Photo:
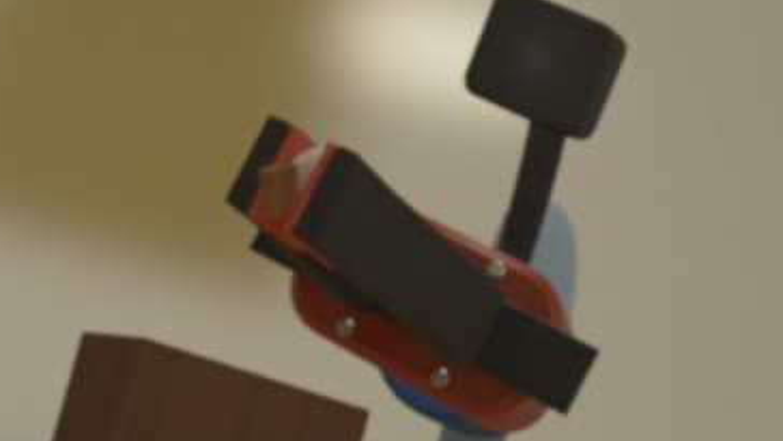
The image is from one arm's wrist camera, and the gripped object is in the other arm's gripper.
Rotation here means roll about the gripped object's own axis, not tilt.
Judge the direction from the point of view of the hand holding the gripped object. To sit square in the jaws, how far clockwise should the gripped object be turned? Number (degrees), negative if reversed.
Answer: -18
